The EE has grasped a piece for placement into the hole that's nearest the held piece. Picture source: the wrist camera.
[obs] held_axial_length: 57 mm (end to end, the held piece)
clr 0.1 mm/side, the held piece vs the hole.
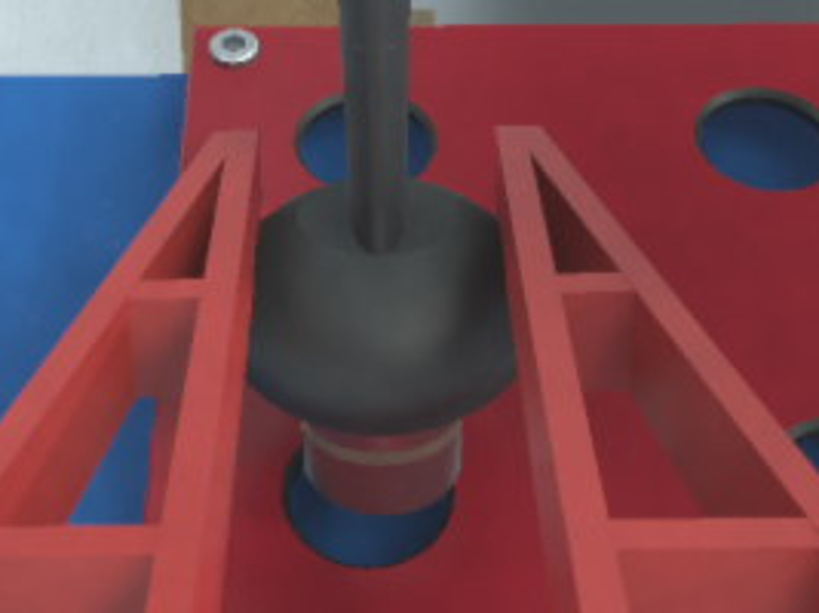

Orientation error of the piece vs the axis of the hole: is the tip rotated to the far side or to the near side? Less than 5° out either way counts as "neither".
near side
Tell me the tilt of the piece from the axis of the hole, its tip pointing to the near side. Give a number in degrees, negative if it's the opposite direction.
+19
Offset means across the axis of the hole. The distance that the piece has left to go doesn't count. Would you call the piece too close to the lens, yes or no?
No
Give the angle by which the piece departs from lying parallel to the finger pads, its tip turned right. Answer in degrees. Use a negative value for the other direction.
0
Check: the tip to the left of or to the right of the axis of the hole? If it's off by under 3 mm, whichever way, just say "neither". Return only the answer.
neither
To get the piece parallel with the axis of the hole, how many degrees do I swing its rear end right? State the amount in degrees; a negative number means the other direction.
+1
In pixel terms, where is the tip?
(382, 466)
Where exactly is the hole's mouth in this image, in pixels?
(367, 490)
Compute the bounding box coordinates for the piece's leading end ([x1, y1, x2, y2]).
[308, 421, 457, 515]
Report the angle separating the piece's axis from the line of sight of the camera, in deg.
52
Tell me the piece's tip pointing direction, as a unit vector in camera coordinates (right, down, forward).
[0.03, 0.91, 0.42]
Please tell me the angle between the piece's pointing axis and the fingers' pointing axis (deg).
90
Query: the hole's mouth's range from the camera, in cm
16.6 cm
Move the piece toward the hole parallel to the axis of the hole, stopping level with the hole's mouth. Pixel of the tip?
(382, 480)
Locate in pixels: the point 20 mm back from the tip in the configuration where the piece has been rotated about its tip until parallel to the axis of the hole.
(384, 341)
